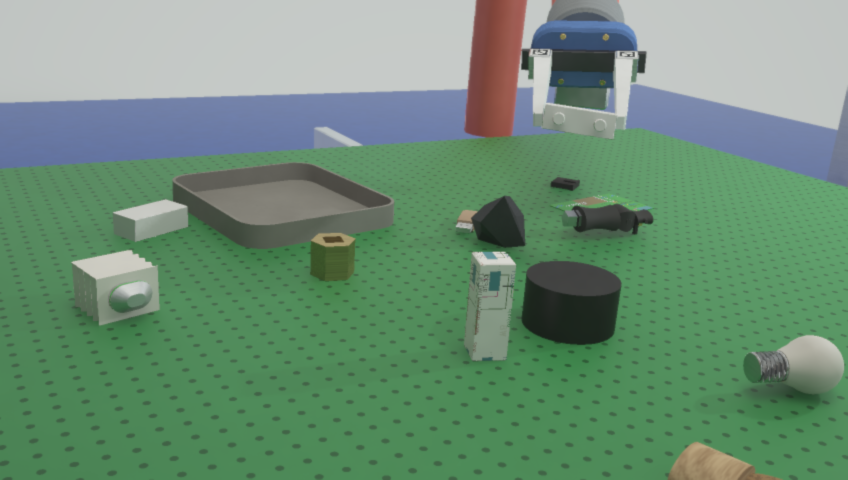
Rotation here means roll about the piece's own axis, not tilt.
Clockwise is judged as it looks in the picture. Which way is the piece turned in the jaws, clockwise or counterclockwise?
Clockwise

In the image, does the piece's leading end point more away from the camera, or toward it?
Toward

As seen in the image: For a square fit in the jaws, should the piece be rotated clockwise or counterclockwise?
Counterclockwise

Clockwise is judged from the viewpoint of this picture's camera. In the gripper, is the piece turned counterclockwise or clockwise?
Clockwise
